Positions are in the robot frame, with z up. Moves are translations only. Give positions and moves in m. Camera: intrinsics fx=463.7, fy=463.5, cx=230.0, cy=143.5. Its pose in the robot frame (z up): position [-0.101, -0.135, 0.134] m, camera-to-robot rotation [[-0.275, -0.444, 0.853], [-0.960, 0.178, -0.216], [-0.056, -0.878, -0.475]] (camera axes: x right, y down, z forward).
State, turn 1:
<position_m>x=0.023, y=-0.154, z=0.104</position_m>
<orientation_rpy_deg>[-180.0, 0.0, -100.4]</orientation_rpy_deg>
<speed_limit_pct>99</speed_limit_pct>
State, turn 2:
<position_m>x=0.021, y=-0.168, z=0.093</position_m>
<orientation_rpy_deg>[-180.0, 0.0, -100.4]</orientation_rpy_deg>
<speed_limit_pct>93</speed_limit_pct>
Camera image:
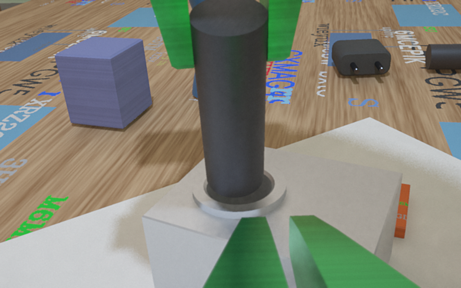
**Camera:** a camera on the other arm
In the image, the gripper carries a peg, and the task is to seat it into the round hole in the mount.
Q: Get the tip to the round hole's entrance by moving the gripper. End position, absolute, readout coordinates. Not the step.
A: x=0.023, y=-0.170, z=0.088

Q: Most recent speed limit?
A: 93%

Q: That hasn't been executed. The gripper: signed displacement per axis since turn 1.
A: x=-0.002, y=-0.014, z=-0.011
